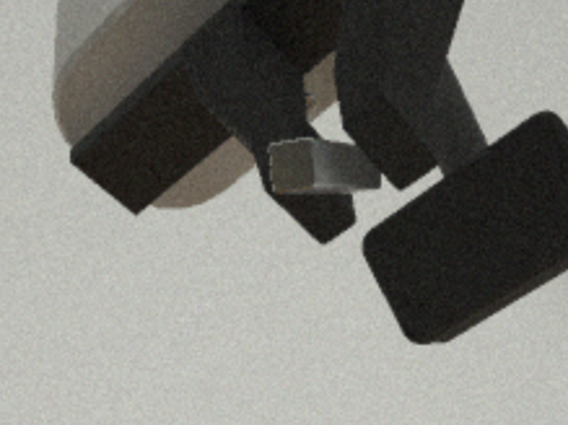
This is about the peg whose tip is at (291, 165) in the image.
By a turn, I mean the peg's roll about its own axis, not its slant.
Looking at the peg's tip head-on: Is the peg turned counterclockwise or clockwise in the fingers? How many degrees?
Clockwise, 26°

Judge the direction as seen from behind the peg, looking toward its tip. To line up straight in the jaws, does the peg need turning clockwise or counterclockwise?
Clockwise

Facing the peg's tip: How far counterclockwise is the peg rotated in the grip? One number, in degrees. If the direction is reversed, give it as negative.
-26

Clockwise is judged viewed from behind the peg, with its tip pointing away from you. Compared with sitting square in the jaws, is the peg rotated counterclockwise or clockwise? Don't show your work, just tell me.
Counterclockwise
